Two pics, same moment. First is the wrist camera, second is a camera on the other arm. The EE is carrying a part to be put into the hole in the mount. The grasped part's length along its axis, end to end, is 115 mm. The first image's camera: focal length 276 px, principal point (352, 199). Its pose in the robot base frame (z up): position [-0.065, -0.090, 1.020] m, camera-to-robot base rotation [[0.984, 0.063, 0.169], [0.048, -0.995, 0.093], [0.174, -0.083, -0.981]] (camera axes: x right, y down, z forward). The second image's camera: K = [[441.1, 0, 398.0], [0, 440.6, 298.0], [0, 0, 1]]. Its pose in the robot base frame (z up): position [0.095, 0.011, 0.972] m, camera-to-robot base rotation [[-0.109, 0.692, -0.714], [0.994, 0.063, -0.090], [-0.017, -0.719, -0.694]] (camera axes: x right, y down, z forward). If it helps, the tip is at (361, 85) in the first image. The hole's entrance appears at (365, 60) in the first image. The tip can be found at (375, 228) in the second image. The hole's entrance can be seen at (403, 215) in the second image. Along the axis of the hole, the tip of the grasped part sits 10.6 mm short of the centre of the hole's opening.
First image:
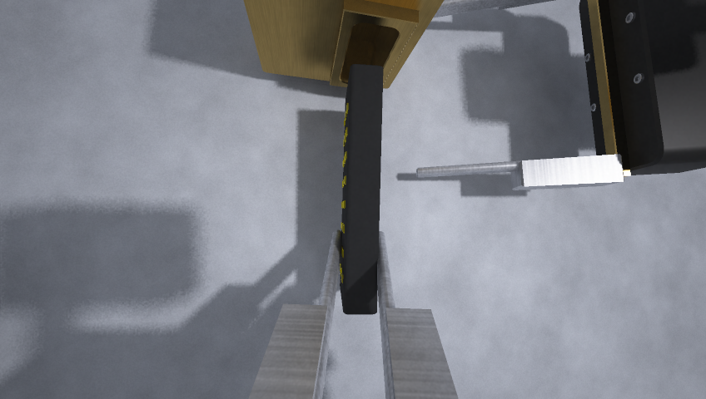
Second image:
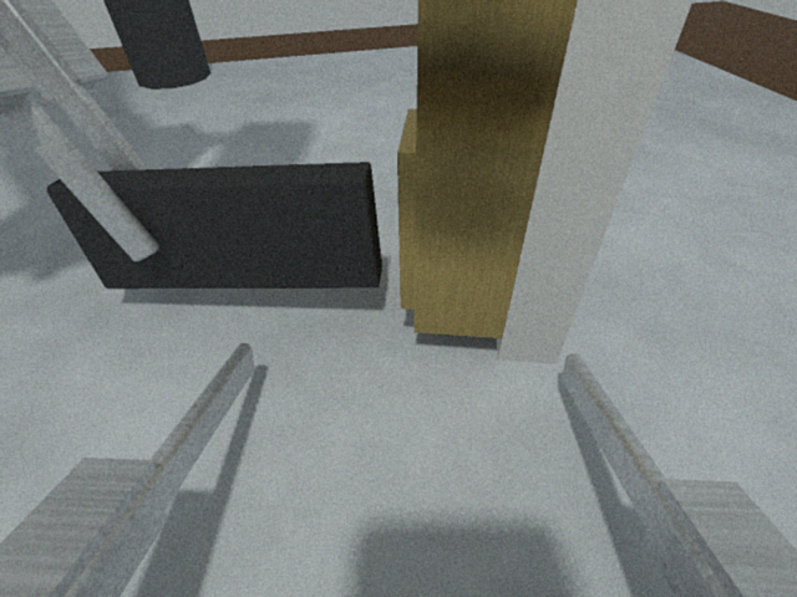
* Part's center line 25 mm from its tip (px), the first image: (360, 131)
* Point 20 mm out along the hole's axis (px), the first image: (363, 97)
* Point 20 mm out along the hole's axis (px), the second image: (348, 212)
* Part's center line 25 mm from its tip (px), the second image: (309, 229)
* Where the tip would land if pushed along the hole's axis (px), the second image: (403, 229)
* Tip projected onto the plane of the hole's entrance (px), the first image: (362, 67)
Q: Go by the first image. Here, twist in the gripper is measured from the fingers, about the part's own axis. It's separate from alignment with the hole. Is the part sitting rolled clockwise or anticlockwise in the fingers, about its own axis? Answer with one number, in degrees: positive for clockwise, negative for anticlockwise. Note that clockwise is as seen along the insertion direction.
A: 6
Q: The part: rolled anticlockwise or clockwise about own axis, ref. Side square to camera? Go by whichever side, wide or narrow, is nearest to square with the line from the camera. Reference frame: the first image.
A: Clockwise
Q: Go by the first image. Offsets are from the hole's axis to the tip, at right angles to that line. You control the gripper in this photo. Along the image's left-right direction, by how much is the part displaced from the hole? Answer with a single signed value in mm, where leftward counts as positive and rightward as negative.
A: +1.3 mm
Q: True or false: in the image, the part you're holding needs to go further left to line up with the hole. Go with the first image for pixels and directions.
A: False
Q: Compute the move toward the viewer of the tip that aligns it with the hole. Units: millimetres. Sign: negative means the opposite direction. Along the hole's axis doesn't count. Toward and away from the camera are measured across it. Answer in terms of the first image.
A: 6.3
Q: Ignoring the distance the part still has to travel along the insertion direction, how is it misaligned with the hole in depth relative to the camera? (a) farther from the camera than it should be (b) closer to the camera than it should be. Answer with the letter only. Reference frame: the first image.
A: a
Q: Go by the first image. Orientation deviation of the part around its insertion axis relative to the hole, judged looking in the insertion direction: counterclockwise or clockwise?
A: counterclockwise
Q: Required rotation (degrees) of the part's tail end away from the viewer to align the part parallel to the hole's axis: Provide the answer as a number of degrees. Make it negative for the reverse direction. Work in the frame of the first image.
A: -4
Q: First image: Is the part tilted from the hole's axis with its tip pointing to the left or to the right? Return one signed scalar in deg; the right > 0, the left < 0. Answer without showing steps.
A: -1
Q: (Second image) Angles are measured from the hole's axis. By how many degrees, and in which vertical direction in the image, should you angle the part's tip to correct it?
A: 4° down
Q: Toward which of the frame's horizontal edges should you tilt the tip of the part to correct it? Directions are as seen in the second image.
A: Toward the bottom edge
